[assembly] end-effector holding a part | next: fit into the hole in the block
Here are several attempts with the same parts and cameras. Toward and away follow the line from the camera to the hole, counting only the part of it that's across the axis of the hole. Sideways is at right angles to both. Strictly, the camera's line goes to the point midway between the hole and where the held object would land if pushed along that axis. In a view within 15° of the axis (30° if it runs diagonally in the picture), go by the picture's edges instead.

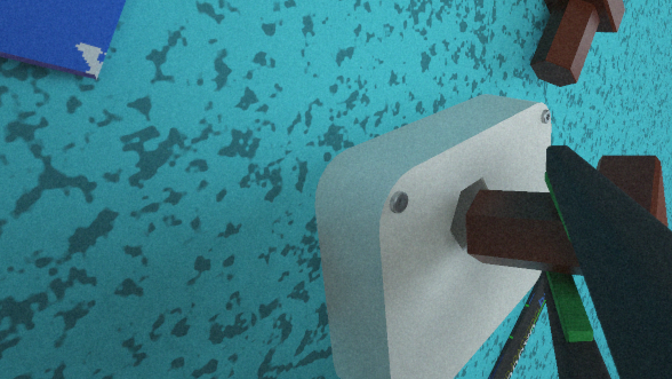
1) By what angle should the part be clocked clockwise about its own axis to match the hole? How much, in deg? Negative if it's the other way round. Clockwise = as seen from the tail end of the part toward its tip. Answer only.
16
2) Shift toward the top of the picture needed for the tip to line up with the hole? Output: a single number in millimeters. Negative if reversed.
2.3
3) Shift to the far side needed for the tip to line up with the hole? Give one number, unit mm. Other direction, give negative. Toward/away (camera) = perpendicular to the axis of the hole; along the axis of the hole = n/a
2.8
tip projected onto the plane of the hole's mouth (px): (464, 220)

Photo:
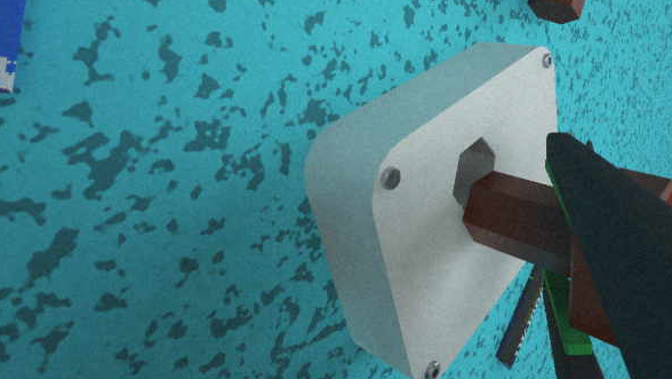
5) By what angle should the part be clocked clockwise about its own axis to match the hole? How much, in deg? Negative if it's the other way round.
-10
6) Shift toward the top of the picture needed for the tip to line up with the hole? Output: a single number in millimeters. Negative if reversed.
6.6
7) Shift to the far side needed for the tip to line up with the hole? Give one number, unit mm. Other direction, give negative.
-6.0
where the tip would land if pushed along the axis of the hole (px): (479, 204)

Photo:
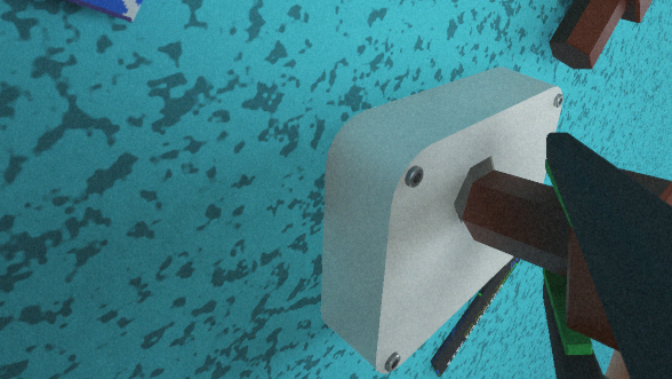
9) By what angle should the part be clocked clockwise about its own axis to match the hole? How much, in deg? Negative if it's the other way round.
0
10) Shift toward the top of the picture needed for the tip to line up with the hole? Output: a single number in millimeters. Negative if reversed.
2.4
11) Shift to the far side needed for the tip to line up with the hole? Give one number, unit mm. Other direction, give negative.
1.6
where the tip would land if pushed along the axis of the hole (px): (469, 196)

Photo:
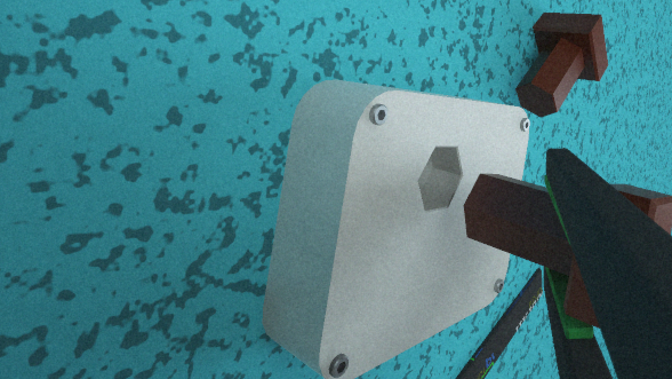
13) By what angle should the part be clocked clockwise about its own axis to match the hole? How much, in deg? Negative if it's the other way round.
-4
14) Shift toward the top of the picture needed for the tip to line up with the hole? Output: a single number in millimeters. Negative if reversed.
3.2
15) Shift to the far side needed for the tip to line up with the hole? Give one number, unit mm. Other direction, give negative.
-4.3
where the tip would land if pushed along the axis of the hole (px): (447, 193)

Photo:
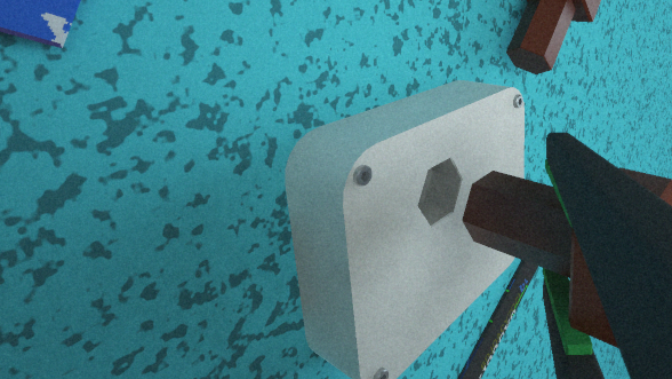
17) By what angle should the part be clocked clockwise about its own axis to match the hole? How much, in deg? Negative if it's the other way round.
0
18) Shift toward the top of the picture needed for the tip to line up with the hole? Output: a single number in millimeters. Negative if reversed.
0.0
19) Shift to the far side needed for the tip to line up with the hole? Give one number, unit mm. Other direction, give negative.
0.0
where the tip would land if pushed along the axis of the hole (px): (441, 191)

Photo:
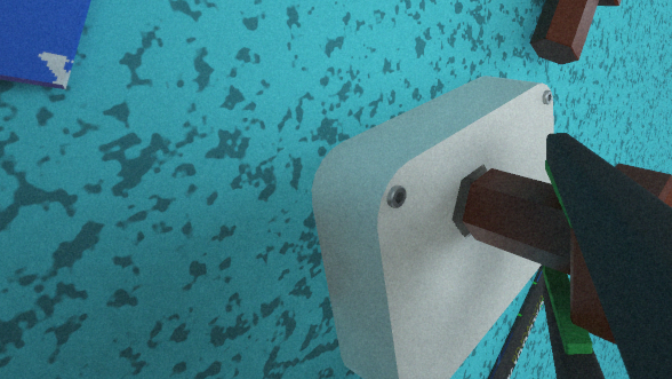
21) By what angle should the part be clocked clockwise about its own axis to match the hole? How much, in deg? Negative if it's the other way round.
0
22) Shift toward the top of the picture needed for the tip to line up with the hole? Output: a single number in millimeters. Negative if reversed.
-0.1
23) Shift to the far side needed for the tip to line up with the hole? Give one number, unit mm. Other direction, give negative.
-0.1
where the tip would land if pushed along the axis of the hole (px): (475, 200)

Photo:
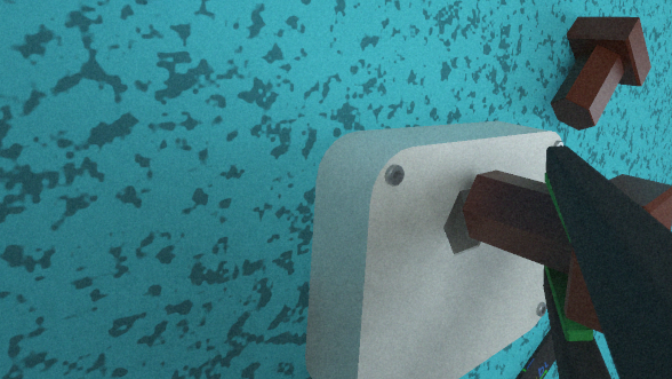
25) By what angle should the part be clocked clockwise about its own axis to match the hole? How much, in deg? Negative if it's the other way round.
-2
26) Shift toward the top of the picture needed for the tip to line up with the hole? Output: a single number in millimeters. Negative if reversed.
-5.1
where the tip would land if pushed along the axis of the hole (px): (472, 198)

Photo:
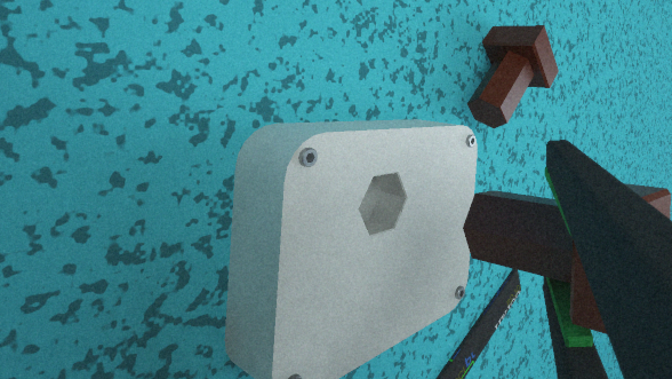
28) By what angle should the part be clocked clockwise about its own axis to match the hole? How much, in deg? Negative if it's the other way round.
-4
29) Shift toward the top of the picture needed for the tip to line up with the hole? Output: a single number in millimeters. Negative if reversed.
-2.0
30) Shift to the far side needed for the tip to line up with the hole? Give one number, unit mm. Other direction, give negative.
-4.8
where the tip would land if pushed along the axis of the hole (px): (397, 199)
